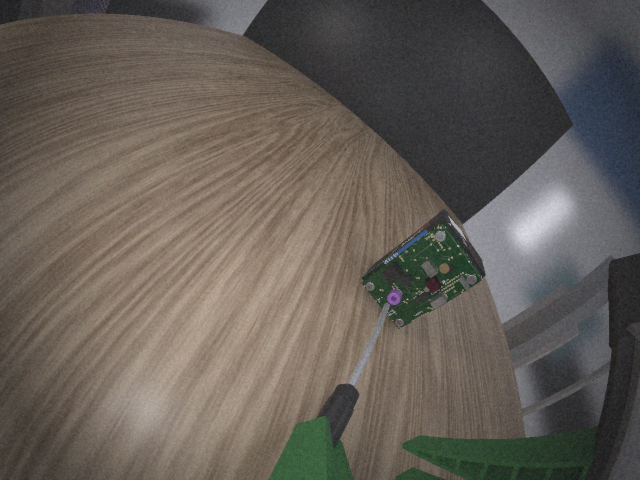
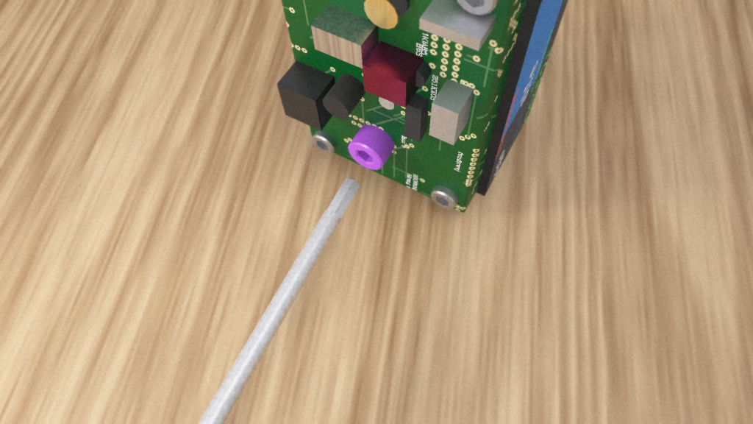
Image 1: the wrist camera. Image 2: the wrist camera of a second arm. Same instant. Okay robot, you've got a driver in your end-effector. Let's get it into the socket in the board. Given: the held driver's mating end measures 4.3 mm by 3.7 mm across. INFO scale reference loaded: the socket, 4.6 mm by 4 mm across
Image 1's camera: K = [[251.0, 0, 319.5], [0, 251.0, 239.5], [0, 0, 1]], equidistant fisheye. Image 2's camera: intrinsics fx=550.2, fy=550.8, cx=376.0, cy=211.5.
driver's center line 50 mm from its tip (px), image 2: x=239, y=374

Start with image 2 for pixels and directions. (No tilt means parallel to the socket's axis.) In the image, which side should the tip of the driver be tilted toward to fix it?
Right

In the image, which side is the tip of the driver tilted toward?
Left

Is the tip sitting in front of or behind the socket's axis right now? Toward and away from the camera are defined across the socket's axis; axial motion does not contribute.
behind

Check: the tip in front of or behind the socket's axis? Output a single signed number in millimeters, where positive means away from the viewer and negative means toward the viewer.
3.4
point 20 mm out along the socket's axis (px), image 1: x=385, y=314

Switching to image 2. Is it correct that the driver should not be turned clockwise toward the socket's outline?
Yes

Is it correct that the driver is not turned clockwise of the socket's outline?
No
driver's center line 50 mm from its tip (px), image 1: x=365, y=355
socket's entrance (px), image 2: x=364, y=157
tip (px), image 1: x=387, y=305
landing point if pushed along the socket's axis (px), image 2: x=364, y=165
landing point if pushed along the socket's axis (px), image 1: x=389, y=301
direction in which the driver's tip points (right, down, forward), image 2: [0.43, -0.79, 0.44]
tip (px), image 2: x=352, y=182

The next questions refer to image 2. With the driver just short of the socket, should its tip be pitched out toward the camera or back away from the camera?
Out toward the camera

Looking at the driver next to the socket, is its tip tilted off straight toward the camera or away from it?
Its tip is tilted off away from the camera.
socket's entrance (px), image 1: x=393, y=299

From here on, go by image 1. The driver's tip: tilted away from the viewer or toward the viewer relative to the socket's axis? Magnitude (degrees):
toward, 1°

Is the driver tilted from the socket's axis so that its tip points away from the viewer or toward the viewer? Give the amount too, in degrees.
toward, 1°

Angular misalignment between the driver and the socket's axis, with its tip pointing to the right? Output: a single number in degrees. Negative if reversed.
-4

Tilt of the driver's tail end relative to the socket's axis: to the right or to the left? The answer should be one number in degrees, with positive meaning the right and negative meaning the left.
4
